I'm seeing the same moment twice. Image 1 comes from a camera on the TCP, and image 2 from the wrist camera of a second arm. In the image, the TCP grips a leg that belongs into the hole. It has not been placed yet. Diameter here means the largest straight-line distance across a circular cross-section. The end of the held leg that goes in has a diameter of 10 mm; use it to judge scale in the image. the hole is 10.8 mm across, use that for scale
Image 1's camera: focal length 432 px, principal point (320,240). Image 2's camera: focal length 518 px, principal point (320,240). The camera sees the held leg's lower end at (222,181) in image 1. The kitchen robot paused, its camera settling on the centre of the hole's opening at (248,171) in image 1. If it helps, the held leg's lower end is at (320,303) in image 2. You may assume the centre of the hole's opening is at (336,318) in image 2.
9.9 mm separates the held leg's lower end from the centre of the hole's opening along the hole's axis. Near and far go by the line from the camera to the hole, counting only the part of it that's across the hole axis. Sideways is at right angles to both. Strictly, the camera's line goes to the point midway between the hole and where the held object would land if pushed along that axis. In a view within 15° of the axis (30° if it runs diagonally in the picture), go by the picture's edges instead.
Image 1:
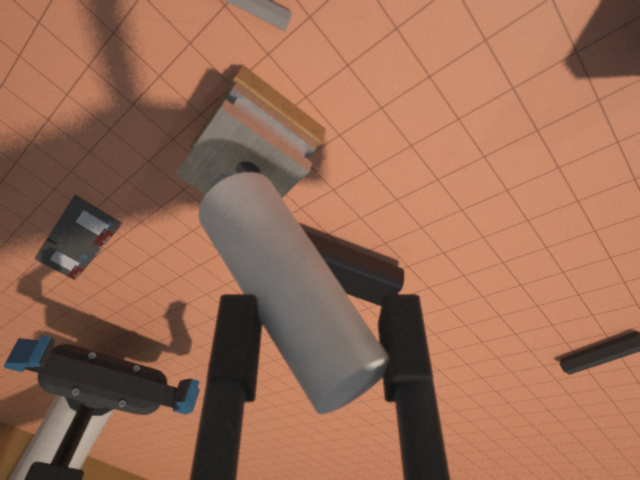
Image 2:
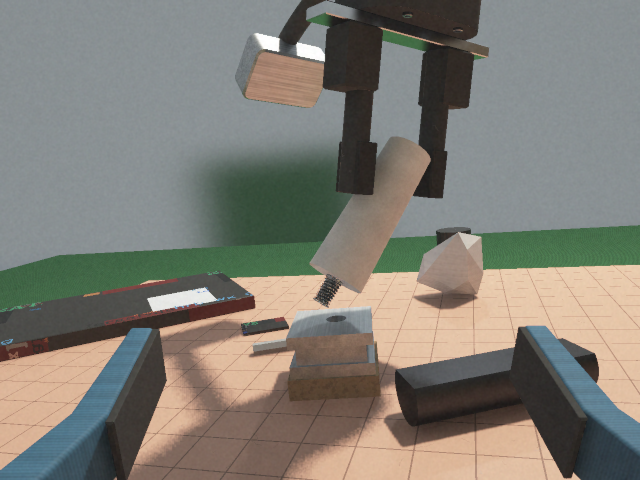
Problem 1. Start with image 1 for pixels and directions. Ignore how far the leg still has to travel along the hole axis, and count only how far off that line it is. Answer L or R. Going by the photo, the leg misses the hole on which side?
L
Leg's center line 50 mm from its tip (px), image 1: (279,270)
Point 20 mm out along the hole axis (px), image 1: (234,203)
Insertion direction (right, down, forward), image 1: [0.16, -0.72, 0.68]
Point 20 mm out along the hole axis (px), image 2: (332,281)
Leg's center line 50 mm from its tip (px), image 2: (367,222)
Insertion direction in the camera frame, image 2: [0.10, 0.98, 0.16]
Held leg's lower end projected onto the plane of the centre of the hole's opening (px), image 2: (322,321)
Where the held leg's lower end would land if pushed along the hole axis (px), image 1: (229,166)
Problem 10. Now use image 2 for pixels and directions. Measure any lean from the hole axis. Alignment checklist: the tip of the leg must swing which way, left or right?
right
